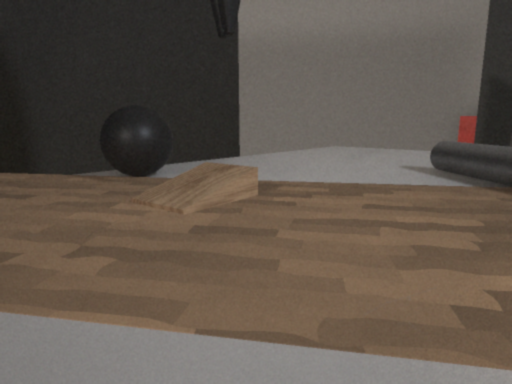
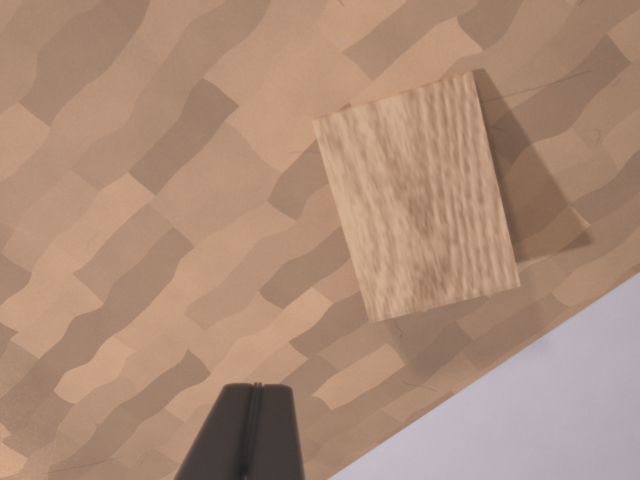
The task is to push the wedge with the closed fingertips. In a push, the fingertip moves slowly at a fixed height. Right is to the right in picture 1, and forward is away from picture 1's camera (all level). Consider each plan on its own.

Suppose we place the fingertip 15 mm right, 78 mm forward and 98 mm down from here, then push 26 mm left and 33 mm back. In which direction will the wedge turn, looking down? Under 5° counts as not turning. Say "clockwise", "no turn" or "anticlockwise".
clockwise

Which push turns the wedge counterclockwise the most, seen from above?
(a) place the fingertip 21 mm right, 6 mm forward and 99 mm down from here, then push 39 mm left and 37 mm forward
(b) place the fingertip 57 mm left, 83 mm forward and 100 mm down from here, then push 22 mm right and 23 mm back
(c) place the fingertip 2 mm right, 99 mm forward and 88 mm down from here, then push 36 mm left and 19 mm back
(c)

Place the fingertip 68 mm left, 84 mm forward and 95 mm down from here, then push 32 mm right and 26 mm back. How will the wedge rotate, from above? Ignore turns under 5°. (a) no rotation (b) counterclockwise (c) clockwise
a

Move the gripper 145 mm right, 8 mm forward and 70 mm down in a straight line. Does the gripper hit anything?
No
